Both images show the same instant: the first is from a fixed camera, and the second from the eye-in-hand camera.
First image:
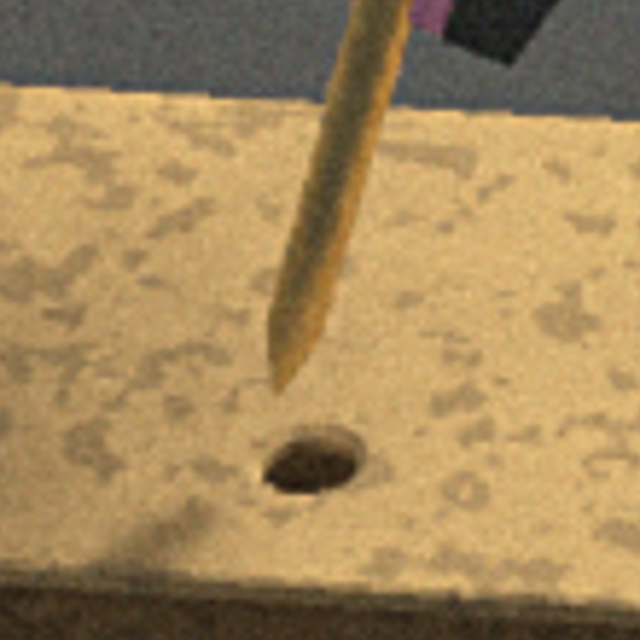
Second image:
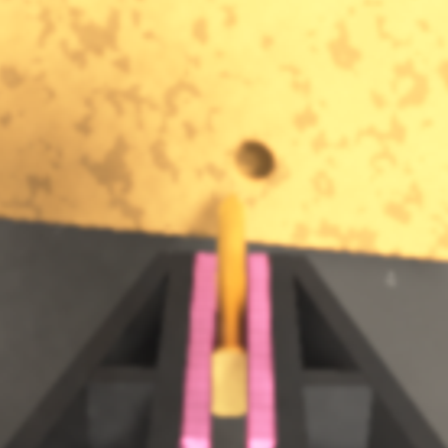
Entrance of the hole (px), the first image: (308, 458)
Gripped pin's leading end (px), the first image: (276, 393)
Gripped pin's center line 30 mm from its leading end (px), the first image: (375, 38)
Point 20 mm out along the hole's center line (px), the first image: (274, 209)
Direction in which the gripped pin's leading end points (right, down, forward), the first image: [-0.32, 0.61, 0.72]
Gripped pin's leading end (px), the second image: (232, 194)
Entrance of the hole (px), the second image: (252, 163)
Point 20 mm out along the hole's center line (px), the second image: (206, 211)
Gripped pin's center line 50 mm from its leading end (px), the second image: (229, 371)
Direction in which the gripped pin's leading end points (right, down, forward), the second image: [0.01, -0.50, 0.86]
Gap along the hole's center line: 7.1 mm
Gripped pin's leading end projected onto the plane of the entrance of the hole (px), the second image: (247, 177)
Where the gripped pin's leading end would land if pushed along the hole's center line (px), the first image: (288, 479)
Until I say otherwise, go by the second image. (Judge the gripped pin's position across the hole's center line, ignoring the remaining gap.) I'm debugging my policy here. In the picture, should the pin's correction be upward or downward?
Upward
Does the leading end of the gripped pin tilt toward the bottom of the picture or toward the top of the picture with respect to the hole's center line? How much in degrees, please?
0°
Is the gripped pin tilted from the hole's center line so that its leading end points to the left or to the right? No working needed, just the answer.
Left
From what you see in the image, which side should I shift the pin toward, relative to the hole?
The right
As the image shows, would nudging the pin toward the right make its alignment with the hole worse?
No
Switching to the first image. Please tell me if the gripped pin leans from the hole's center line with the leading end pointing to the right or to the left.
Left
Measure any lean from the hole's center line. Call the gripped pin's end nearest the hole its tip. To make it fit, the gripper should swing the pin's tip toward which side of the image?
Right
